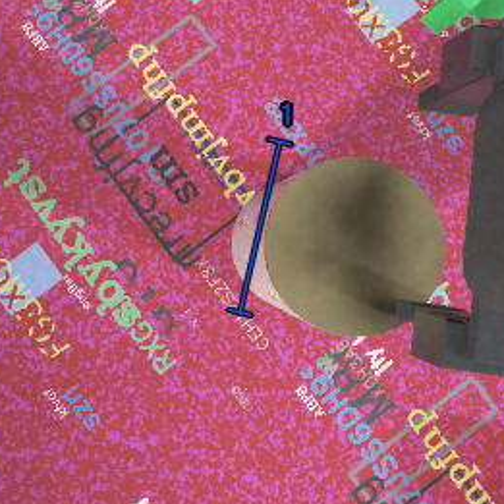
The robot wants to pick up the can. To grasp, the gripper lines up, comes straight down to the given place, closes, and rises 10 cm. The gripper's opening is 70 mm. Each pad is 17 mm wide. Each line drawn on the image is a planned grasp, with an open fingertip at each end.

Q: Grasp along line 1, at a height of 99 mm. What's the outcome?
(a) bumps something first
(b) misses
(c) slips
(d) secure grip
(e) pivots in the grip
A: c
